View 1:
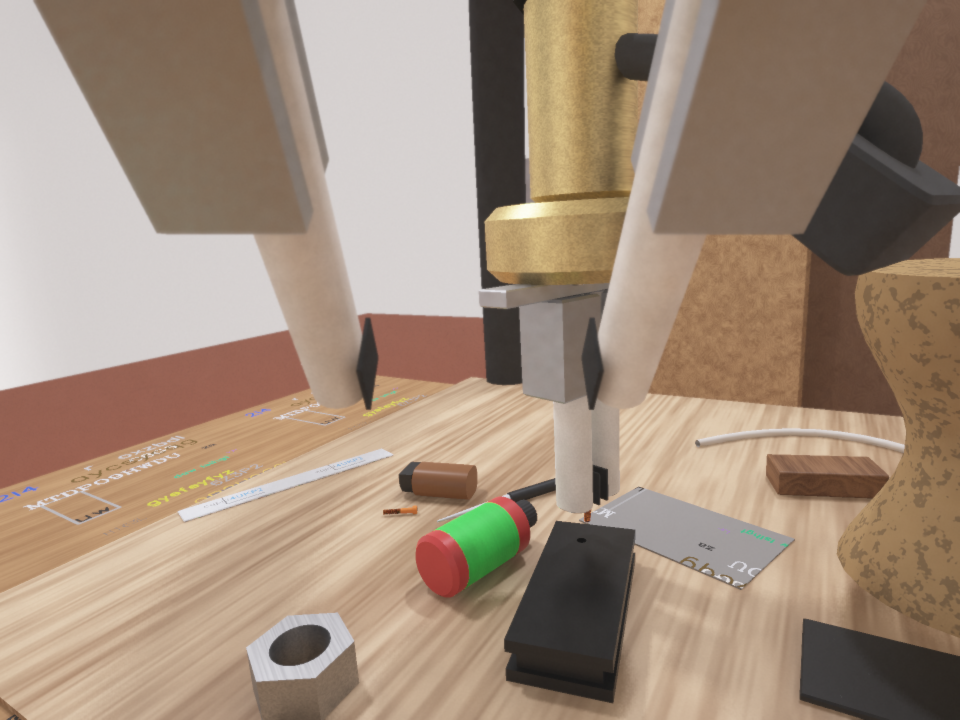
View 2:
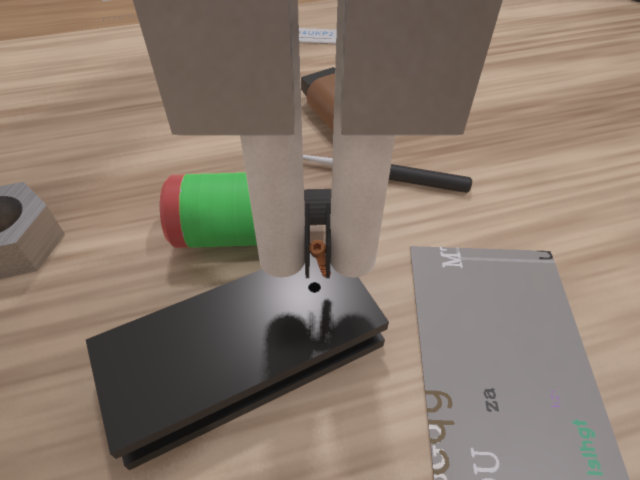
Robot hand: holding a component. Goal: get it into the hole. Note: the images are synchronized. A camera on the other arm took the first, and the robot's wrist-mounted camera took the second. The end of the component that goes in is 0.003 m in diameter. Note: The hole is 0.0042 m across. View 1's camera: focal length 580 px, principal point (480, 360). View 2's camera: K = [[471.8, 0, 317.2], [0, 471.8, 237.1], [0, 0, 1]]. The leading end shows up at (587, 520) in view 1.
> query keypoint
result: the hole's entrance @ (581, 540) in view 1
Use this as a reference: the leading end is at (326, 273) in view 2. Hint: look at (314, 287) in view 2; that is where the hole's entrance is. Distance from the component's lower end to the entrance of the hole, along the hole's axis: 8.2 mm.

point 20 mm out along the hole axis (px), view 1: (580, 498)
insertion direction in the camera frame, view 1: [0.06, 0.97, 0.22]
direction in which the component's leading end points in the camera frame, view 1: [0.02, 0.89, 0.46]
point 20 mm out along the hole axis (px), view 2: (314, 249)
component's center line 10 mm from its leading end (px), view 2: (321, 260)
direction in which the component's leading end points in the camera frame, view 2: [0.16, 0.46, 0.88]
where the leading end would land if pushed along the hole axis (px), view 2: (326, 288)
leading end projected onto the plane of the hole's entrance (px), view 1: (587, 537)

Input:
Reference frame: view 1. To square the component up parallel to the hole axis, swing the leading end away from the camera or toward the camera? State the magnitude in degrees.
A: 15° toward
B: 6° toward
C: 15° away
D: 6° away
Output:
A

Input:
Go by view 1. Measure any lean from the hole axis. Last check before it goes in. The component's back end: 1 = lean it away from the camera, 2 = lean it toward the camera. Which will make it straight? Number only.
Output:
1

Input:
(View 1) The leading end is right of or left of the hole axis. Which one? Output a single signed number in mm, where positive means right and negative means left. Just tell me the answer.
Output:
2.6

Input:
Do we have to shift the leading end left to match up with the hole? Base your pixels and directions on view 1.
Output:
yes

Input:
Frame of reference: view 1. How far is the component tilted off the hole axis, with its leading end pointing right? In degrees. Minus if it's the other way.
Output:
-4

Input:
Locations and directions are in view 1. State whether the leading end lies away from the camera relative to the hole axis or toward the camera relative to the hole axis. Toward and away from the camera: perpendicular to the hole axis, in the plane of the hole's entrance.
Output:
away

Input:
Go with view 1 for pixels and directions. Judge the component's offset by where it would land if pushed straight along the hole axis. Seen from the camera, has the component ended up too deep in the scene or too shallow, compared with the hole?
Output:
Too deep

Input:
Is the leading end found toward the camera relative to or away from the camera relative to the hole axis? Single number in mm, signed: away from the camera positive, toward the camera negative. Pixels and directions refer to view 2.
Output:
-0.3
